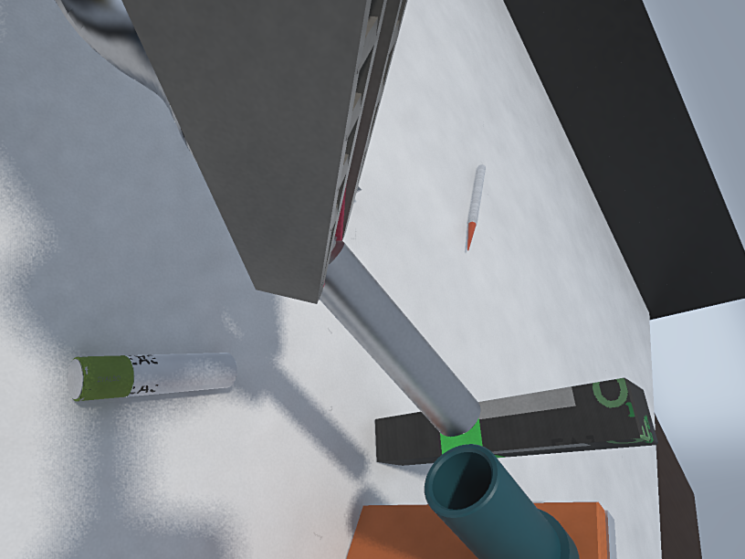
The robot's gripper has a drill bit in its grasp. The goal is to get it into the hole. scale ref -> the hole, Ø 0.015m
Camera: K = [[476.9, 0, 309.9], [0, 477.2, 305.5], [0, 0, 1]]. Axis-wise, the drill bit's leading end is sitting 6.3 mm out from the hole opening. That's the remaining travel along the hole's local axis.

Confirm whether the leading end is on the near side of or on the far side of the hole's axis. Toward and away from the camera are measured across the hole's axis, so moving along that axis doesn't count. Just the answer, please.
far side
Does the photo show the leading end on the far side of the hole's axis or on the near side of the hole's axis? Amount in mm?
far side, 7.4 mm
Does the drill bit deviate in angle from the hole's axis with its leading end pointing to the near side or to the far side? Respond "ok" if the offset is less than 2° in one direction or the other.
ok
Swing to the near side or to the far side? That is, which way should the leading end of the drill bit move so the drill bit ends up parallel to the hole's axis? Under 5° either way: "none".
none
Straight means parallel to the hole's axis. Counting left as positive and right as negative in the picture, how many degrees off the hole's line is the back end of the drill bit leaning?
2°
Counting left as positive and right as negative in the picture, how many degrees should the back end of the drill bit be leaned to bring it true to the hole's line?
-2°
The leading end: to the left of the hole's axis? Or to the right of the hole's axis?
right
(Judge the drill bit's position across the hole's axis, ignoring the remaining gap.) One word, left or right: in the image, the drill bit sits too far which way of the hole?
right
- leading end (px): (460, 419)
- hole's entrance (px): (459, 477)
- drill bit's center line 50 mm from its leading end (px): (329, 268)
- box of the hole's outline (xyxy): [431, 450, 490, 507]
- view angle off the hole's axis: 44°
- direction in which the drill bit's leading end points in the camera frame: [0.64, 0.70, 0.32]
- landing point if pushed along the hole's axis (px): (474, 435)
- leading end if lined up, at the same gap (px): (445, 461)
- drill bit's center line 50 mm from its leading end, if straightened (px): (336, 265)
